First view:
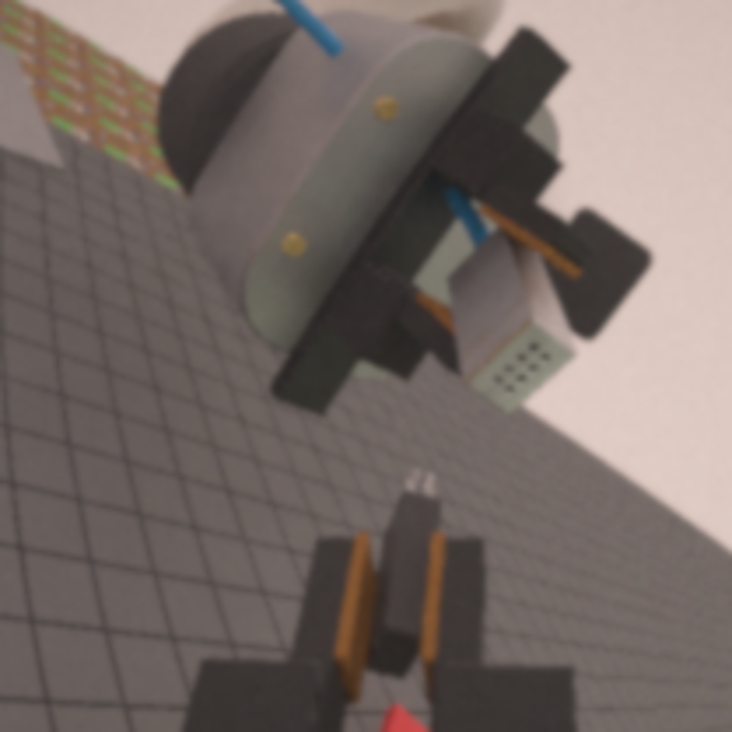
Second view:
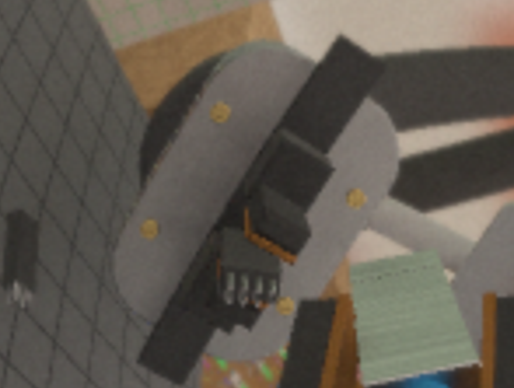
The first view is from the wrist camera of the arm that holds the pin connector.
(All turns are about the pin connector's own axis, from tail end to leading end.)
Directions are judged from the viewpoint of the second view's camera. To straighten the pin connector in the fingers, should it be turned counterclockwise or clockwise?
clockwise
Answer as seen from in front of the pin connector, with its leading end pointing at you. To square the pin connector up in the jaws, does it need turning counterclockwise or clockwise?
clockwise
